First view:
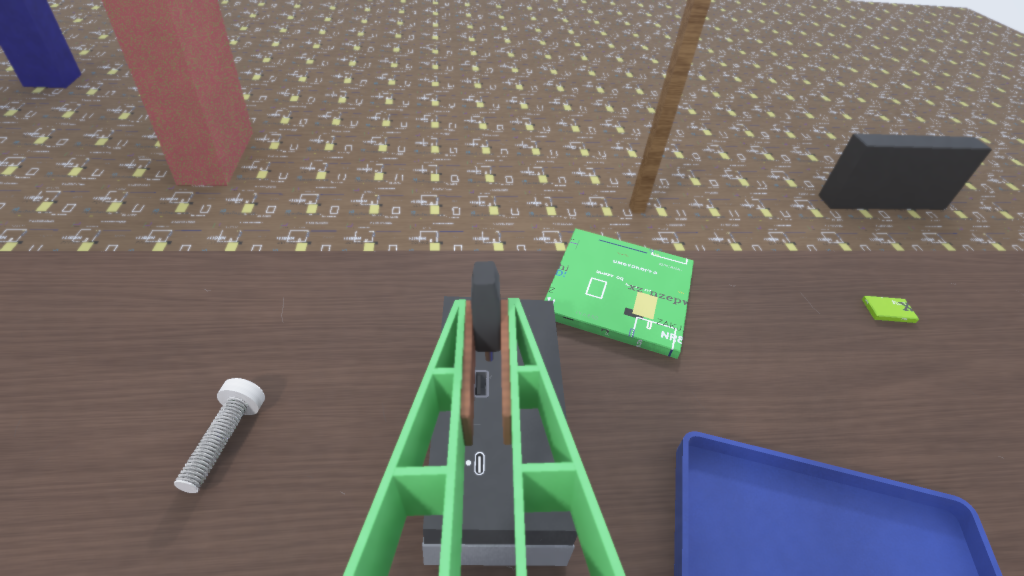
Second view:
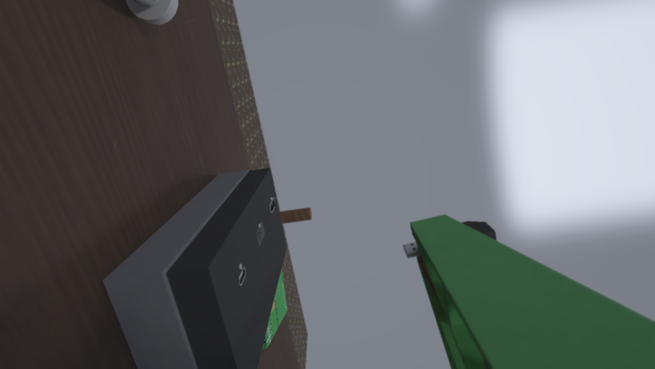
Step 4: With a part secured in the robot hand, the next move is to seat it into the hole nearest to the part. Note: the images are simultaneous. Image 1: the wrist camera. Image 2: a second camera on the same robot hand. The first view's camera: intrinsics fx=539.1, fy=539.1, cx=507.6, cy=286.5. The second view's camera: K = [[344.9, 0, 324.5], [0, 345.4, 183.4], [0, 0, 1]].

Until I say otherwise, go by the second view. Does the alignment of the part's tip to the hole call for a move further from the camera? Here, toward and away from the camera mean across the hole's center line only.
no
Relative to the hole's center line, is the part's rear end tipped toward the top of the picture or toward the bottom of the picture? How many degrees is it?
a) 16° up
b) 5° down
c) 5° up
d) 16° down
c
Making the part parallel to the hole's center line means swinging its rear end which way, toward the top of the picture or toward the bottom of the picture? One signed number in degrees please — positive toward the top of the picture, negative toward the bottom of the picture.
-5
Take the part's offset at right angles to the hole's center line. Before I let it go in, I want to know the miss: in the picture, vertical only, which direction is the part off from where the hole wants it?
Up
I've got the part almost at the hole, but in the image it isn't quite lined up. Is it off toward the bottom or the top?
top
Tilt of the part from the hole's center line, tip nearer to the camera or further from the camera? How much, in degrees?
further, 3°
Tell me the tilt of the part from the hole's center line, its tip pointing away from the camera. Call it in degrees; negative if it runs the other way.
+3
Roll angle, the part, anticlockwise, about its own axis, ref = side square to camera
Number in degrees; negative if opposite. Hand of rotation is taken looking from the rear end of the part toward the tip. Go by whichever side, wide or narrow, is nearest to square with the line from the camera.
+31
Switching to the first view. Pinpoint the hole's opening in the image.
(479, 463)
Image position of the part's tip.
(489, 351)
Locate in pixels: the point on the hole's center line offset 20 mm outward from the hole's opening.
(481, 435)
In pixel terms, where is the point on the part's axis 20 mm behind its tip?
(486, 305)
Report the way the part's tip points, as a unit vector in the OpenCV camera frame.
[0.02, 0.72, 0.69]
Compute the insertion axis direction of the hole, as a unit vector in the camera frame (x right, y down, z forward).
[-0.08, 0.72, 0.69]
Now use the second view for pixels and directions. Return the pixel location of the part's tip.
(405, 251)
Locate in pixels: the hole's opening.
(242, 276)
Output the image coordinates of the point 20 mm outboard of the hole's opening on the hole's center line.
(293, 269)
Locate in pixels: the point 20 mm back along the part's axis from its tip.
(457, 239)
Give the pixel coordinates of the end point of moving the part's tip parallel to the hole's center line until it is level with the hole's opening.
(244, 272)
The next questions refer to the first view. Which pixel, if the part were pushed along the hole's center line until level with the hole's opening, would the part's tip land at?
(480, 455)
